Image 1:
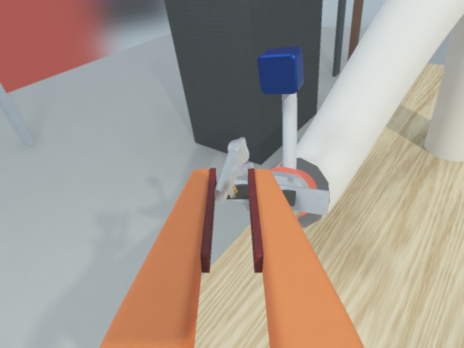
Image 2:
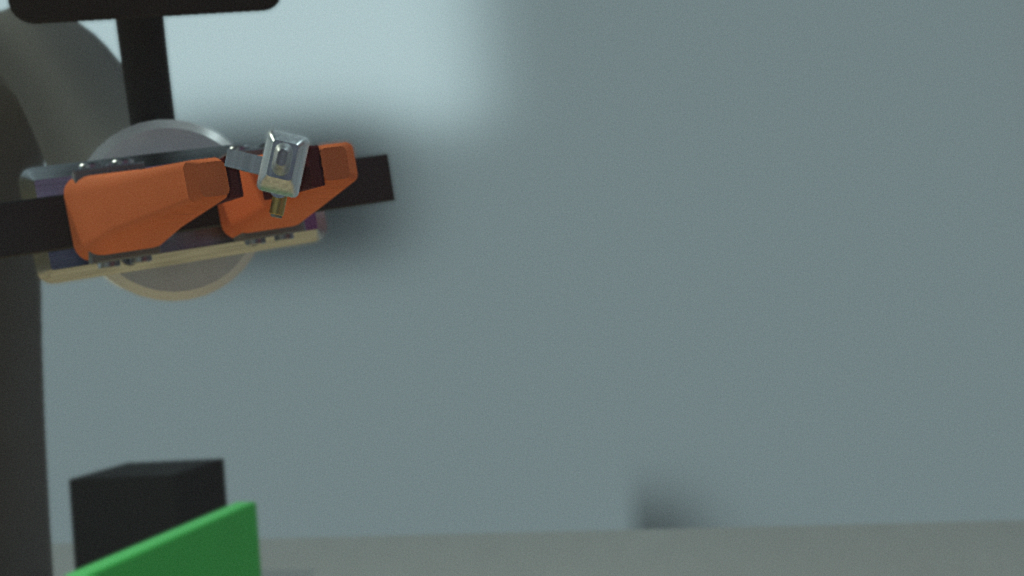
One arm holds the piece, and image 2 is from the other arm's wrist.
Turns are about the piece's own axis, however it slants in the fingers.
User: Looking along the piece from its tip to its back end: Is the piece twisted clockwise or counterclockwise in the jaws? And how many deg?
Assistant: Clockwise, 22 degrees
